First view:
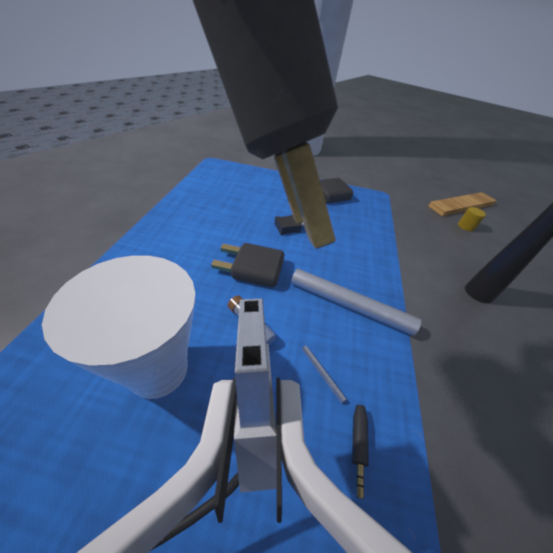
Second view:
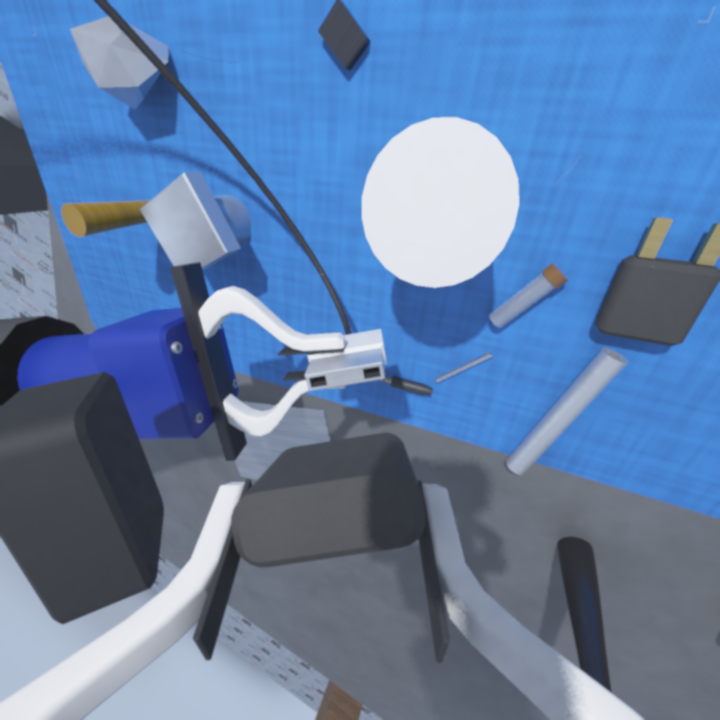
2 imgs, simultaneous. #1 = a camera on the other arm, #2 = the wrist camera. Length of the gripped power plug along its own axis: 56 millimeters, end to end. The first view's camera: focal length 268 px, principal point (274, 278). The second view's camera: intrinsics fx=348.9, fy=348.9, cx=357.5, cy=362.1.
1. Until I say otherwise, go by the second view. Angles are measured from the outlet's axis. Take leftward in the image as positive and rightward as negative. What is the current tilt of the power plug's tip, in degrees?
-3°
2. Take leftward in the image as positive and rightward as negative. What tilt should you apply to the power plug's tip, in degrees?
3°
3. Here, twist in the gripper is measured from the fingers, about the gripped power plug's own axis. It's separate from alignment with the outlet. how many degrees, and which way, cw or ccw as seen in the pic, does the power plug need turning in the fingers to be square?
10° cw
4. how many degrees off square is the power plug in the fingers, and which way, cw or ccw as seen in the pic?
10° ccw
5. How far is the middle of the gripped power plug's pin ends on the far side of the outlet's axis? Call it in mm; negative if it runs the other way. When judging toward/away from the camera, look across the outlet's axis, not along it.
14
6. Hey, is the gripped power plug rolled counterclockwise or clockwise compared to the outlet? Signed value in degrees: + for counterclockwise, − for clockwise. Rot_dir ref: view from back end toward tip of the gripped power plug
0
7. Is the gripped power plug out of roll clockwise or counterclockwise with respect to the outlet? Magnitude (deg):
0°
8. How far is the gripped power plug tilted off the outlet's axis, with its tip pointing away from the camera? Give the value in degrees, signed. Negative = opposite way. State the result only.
19
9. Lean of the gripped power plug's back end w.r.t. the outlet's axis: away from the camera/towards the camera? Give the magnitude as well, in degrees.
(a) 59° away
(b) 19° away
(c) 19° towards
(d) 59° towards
c
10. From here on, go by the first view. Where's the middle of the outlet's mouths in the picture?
(251, 327)
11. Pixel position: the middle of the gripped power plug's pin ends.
(311, 229)
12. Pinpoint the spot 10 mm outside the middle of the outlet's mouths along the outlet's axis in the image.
(249, 294)
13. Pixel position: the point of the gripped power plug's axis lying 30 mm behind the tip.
(264, 78)
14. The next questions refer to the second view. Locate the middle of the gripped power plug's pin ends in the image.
(346, 446)
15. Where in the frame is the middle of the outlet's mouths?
(344, 377)
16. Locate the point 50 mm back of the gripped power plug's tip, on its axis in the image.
(329, 513)
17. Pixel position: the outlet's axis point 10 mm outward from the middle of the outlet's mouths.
(343, 387)
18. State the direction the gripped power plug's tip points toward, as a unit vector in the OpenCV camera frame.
[0.04, -0.03, 1.00]
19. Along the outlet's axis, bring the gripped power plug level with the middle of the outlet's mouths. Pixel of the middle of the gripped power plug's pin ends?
(349, 409)
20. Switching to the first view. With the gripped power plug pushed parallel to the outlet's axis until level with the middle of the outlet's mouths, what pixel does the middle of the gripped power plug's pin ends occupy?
(306, 326)
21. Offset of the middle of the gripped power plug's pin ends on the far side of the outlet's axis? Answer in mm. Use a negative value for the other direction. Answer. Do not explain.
1
